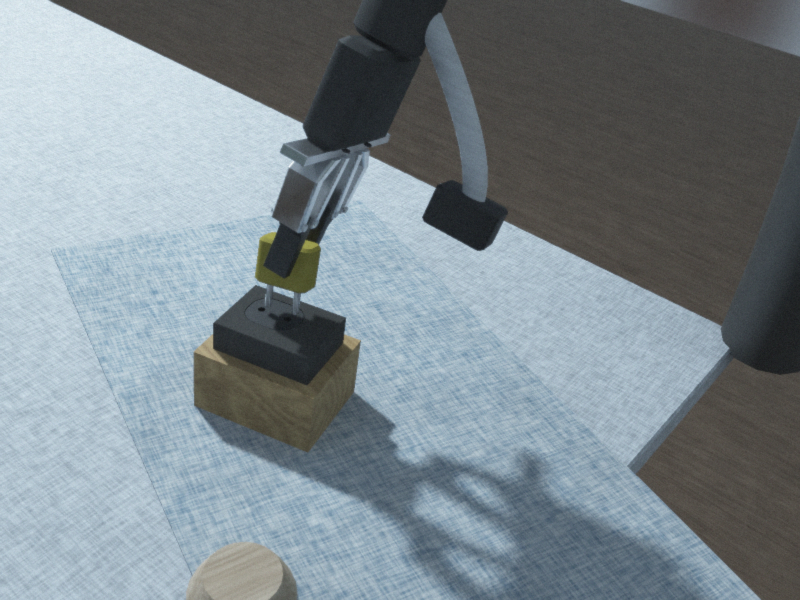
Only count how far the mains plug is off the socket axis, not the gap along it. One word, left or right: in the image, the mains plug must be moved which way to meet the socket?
left
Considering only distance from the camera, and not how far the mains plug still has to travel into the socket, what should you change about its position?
Move it farther from the camera
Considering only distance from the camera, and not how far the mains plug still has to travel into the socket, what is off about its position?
It is too close to the camera
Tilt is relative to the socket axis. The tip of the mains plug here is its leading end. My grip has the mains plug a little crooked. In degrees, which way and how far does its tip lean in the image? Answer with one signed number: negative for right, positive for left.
4°
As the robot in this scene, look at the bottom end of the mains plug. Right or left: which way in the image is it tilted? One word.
left
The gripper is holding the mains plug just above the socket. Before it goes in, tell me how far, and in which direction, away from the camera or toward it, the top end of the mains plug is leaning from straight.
14 degrees, away from the camera
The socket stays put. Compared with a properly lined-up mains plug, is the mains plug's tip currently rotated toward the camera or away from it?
The tip is rotated 14° toward the camera.
